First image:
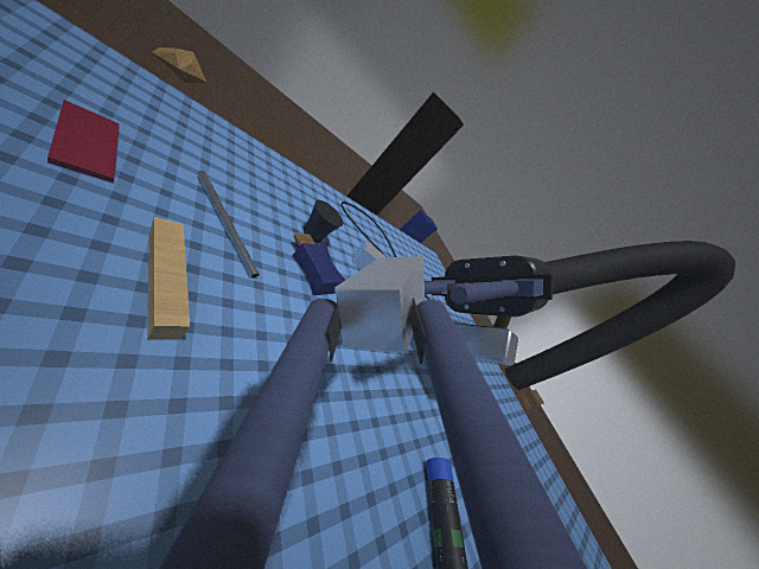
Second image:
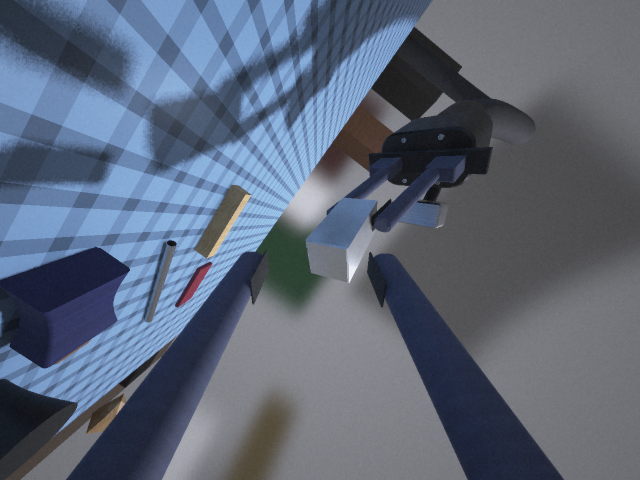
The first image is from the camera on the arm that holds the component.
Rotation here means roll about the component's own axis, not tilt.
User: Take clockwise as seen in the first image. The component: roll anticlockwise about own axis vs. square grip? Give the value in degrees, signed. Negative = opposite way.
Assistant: 6.3
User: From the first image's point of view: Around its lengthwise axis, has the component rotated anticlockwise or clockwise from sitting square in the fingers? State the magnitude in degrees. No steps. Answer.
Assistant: 6.3° anticlockwise
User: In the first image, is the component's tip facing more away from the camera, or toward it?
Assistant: away
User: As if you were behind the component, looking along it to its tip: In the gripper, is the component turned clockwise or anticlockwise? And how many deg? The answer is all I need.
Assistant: 6.3° anticlockwise
